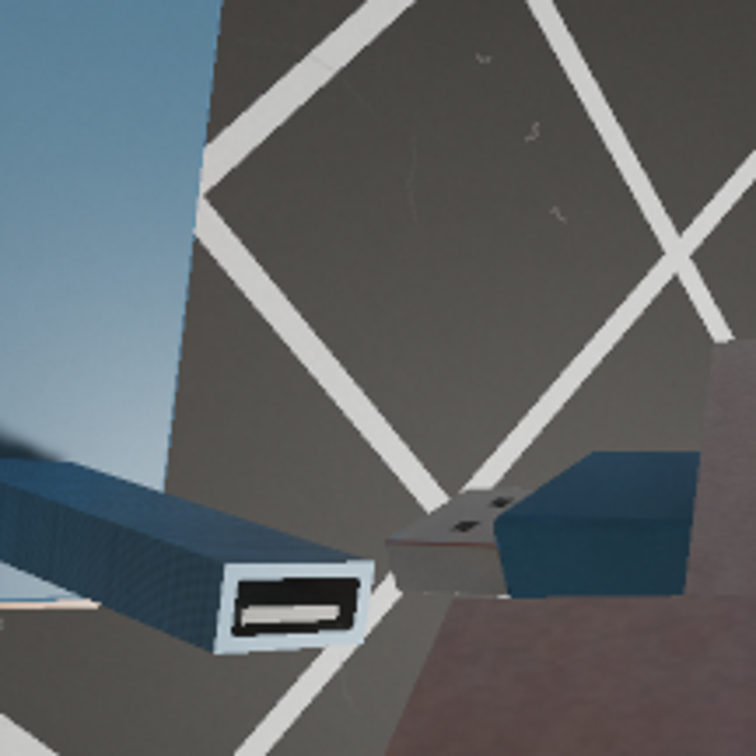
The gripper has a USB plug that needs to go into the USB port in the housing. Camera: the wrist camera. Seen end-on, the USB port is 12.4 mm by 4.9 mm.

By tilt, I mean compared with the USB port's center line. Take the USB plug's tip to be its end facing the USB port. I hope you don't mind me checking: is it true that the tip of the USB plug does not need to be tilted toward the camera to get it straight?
Yes
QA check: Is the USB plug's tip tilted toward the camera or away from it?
The tip is tilted 7.6° toward the camera.
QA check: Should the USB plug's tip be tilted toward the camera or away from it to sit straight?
The tip should be tilted 7.6° away from the camera.
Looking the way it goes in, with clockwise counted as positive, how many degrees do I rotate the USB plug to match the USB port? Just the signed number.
+21.9
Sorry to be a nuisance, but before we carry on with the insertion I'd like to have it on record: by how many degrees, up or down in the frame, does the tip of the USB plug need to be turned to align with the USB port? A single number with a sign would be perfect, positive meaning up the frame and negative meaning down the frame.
+12.6°
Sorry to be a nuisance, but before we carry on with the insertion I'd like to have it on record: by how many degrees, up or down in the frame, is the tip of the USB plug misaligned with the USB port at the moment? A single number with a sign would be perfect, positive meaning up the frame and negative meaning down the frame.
-12.6°
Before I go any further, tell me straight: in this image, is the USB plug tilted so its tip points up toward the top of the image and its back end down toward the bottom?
No
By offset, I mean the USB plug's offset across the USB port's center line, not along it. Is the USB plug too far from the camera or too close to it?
Too far from the camera, by 2 mm.
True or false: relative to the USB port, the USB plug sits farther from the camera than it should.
True
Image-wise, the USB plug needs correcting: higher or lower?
Lower
